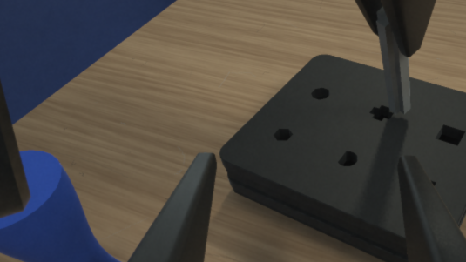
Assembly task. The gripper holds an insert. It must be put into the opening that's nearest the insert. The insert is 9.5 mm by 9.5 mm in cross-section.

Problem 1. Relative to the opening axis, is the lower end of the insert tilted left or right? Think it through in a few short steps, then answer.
Lower end at [400, 105]
30 mm back along its center line: [396, 65]
If it were straight, that would be at [405, 46]
The difference has a component of 8.6 px left
At about 2.52 px/mm, that's 8.6 / 2.52 = 3.4 mm
Its top leans asin(3.4 / 30) = 7° that way, so its lower end points right
So: right

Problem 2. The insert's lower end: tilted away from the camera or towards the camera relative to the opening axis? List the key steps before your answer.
If it were straight, the insert would be seen about 51° from end-on
It's seen about 32° from end-on
Its top leans 51 - 32 = 19° towards the camera, so its lower end points away from the camera
So: away

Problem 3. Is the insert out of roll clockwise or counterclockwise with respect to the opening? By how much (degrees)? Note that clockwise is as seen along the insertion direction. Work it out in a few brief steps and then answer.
Across its lower end, its midline runs from [392, 112] to [407, 98]
Matched to the opening, that would run from [395, 114] to [404, 97]
So it's rolled about 21° clockwise
So: clockwise, 21°

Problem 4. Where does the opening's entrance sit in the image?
[381, 113]

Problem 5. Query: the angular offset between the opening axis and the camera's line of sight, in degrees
50°

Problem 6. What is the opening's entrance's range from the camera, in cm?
20.3 cm

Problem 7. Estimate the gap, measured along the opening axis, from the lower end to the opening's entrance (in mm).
4.9 mm

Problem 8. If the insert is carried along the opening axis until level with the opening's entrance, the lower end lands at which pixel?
[399, 113]
